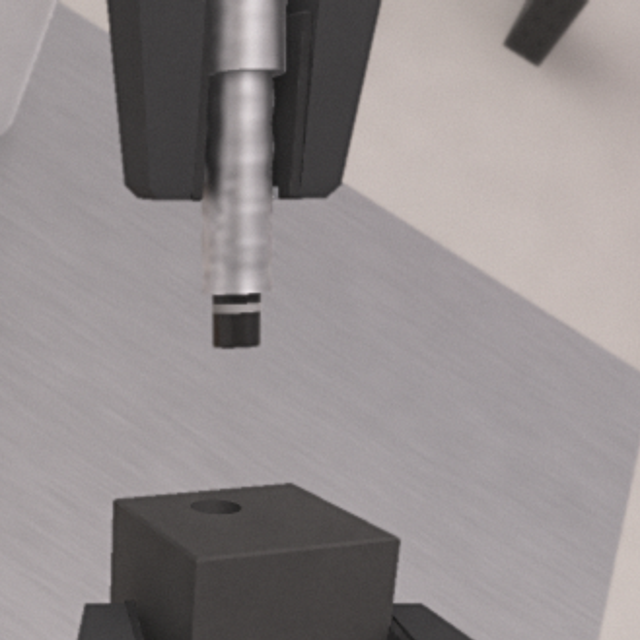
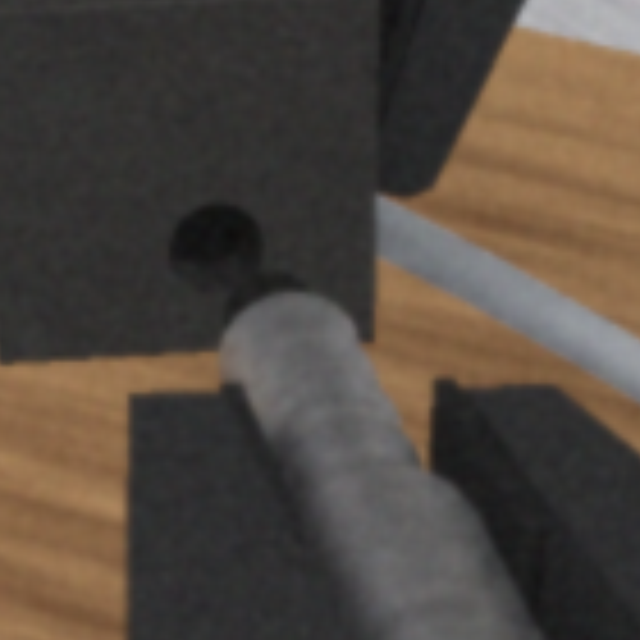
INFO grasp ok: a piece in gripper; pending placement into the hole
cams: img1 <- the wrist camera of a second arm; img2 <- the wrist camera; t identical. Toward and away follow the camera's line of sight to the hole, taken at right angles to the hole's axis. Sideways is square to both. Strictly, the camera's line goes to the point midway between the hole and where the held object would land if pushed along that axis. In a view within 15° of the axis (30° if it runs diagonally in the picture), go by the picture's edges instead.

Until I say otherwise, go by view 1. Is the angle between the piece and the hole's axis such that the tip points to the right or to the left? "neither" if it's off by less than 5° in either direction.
neither

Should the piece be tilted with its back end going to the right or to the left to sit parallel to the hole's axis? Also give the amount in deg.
right, 4°

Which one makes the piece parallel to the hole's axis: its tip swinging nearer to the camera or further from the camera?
further

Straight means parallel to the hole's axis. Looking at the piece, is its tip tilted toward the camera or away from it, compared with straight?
toward

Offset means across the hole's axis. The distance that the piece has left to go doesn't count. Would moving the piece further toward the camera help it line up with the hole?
No

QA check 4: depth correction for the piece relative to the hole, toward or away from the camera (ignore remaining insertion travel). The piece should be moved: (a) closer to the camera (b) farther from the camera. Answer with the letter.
b

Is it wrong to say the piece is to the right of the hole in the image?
No
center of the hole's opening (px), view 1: [216, 506]
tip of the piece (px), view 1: [236, 346]
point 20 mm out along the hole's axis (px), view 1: [228, 307]
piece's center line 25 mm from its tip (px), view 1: [236, 63]
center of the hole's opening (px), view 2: [216, 249]
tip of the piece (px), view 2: [268, 312]
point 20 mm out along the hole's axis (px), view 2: [279, 380]
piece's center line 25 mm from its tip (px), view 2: [386, 572]
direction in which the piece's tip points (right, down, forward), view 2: [-0.07, -0.42, 0.90]
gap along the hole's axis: 16.6 mm
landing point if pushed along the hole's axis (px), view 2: [216, 210]
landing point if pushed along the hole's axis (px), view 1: [225, 513]
